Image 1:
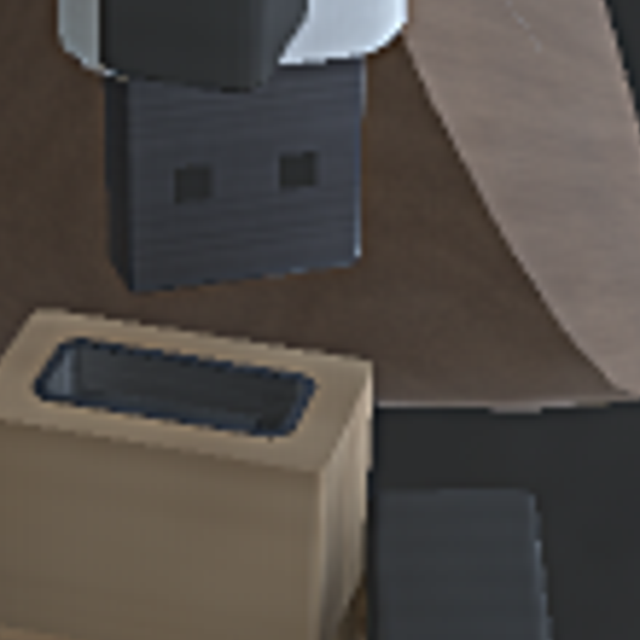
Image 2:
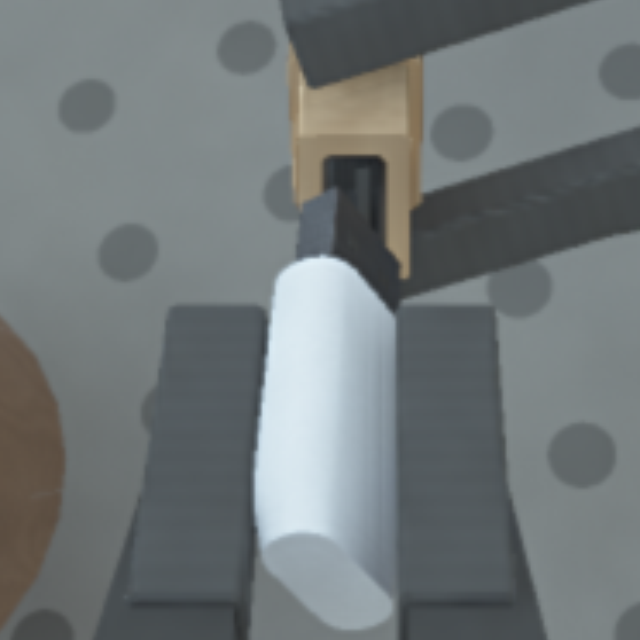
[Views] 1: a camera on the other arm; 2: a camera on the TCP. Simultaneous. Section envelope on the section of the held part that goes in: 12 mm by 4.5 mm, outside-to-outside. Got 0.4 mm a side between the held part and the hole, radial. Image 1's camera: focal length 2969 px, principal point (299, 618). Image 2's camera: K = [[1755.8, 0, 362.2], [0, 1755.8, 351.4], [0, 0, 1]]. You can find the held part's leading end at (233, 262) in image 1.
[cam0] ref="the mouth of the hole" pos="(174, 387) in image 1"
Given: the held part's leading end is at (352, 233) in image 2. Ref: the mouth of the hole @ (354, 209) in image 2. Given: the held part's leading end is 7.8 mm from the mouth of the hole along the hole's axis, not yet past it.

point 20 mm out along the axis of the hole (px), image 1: (177, 29)

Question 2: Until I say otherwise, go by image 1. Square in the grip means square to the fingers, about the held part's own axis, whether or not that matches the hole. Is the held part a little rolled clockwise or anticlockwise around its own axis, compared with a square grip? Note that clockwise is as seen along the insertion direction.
anticlockwise
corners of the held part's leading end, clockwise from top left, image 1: (106, 258), (333, 229), (360, 267), (129, 297)
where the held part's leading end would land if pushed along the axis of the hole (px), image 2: (353, 186)

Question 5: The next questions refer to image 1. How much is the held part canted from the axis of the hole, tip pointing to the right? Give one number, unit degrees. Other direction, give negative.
1
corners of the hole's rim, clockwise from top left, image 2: (328, 160), (379, 159), (380, 256), (331, 257)
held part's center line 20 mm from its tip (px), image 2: (342, 375)

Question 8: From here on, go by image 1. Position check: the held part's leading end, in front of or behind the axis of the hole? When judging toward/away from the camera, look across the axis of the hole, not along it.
in front
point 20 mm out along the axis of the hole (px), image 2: (352, 338)

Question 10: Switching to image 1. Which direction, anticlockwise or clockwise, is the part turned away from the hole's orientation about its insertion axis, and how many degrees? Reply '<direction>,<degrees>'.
anticlockwise,32

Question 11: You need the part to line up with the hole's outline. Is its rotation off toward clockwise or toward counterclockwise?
It's off toward counterclockwise.
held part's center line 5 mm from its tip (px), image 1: (233, 171)
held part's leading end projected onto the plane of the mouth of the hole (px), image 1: (230, 395)

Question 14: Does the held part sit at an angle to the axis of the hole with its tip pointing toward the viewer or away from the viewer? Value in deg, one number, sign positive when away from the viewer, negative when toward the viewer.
-2

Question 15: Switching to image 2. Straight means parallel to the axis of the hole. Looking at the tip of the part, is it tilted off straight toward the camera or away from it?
Toward

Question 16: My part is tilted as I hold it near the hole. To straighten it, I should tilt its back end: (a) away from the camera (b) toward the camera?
b

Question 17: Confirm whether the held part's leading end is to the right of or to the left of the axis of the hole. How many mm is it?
0.2 mm left
